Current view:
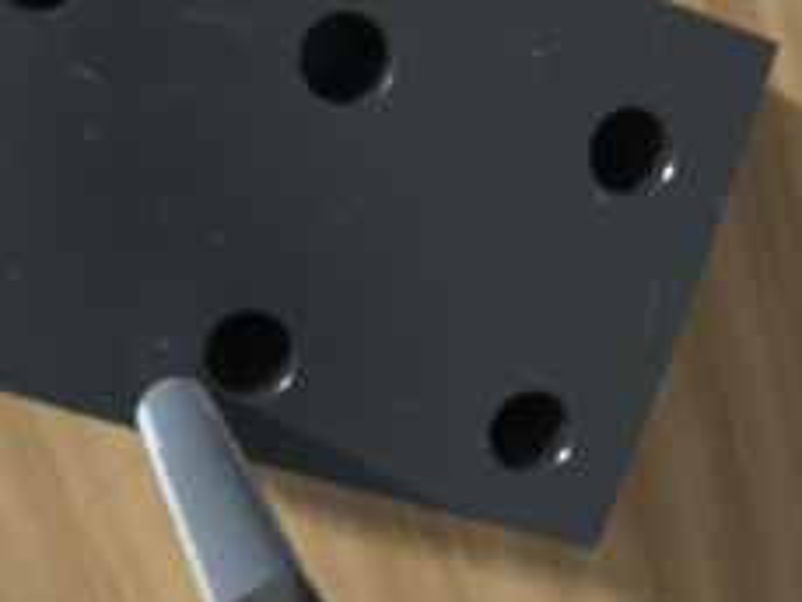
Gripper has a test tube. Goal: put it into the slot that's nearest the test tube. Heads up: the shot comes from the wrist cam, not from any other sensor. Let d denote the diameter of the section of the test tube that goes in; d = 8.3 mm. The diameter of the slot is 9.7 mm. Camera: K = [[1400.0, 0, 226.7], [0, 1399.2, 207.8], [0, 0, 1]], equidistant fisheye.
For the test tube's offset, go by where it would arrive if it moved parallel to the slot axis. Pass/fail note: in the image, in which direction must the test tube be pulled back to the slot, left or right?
Right
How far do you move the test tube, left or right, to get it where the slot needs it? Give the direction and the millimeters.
8.9 mm right
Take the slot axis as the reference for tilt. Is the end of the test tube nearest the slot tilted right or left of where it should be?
left
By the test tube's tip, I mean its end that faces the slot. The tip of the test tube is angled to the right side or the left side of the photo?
It is angled to the left side.
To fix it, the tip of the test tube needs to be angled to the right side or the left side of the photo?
It needs to be angled to the right side.
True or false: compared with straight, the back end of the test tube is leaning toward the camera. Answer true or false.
false
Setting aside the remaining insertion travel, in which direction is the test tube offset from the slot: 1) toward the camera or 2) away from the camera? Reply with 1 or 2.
2
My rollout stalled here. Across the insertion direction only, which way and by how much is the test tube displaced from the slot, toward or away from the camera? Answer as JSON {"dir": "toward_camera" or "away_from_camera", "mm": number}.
{"dir": "away_from_camera", "mm": 4.7}
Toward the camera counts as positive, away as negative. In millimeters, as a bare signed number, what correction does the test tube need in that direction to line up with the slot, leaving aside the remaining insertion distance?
4.7
